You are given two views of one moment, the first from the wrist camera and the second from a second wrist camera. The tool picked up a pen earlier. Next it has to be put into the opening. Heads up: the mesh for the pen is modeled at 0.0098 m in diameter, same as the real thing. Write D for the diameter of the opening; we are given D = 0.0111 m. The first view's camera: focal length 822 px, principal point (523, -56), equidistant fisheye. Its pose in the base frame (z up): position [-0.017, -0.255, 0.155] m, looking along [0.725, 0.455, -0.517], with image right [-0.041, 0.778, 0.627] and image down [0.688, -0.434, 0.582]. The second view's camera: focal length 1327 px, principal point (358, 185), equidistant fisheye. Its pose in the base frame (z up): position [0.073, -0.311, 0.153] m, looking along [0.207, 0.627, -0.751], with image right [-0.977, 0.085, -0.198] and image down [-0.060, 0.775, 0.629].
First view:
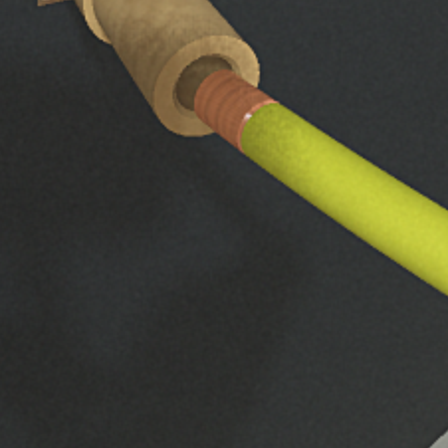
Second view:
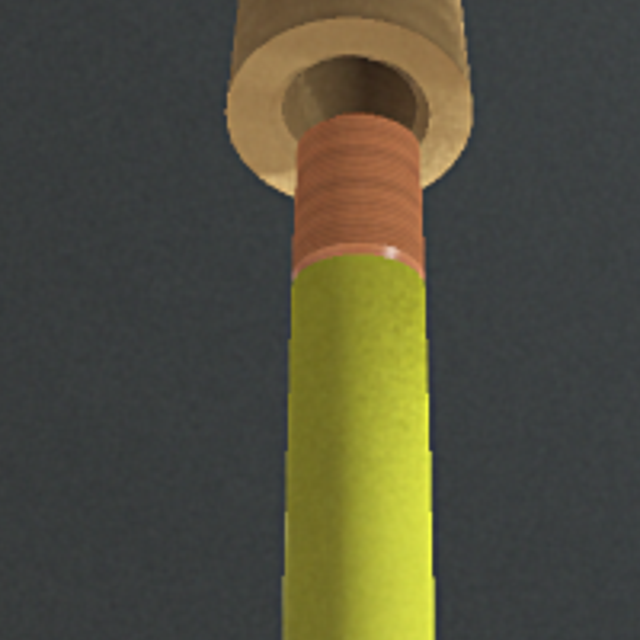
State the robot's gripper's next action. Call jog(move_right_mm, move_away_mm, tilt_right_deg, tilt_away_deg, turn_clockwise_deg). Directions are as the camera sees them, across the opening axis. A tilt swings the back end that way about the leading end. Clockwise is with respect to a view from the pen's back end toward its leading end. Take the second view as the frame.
jog(-0.7, 0.0, 0, -12, 0)
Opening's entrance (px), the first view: (207, 87)
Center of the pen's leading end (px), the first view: (214, 93)
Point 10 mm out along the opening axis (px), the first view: (233, 120)
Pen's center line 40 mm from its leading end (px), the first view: (388, 215)
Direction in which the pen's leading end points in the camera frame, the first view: [-0.81, -0.32, 0.49]
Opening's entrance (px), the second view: (349, 118)
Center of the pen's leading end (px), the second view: (358, 142)
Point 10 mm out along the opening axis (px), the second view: (349, 202)
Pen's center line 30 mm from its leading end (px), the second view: (358, 495)
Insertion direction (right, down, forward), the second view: [0.00, -0.68, 0.73]
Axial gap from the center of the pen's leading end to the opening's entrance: 3.1 mm
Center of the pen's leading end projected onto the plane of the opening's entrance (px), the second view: (358, 118)
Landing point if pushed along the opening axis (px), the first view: (206, 84)
